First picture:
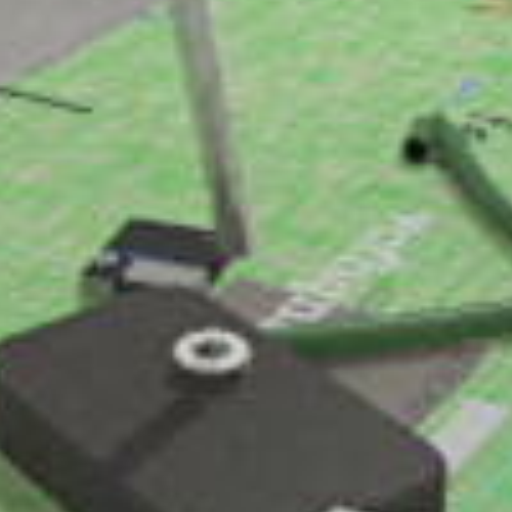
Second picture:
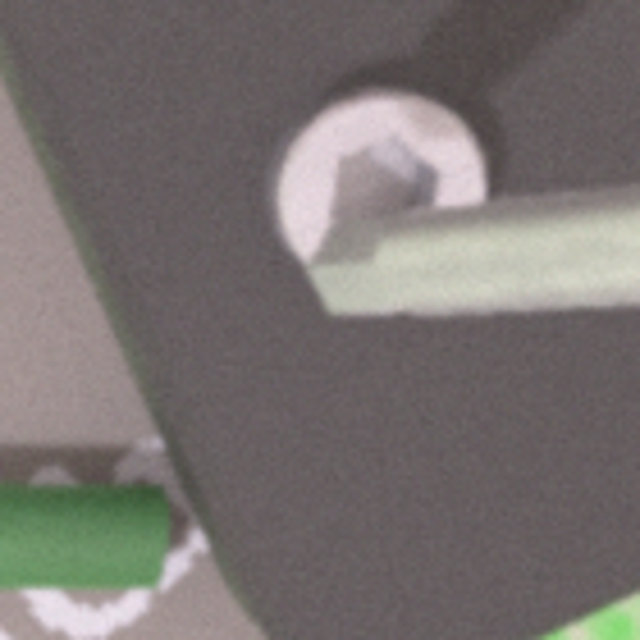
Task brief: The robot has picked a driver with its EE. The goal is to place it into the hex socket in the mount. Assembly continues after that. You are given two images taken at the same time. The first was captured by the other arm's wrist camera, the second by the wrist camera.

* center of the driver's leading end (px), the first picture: (237, 251)
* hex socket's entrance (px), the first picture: (211, 349)
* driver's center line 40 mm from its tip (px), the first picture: (194, 39)
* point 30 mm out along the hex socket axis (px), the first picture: (209, 179)
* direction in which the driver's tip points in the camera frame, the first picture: [0.21, 0.71, 0.67]
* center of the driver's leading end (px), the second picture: (354, 267)
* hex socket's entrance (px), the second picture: (387, 194)
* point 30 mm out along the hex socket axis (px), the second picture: (505, 257)
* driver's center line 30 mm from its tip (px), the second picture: (594, 248)
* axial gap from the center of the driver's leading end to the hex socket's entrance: 15.8 mm
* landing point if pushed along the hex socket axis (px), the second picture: (300, 233)
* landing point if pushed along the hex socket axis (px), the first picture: (237, 338)
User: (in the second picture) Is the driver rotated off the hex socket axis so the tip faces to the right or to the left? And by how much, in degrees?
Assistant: left, 11°
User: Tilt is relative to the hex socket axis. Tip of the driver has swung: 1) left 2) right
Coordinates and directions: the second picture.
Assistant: 1
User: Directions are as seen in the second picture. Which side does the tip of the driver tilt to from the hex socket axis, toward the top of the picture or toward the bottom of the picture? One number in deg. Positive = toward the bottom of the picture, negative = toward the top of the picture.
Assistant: 8
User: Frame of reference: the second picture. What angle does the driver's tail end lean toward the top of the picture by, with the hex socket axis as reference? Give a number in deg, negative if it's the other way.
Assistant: 8
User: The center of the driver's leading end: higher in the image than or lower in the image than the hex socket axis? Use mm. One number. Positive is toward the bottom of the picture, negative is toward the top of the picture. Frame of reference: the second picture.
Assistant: 2.0
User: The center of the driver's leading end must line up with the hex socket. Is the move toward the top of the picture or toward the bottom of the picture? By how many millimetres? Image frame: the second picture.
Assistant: up, 2.0 mm
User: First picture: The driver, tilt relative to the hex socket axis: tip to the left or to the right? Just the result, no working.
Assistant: right
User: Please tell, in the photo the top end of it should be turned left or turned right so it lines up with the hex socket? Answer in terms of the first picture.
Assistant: right
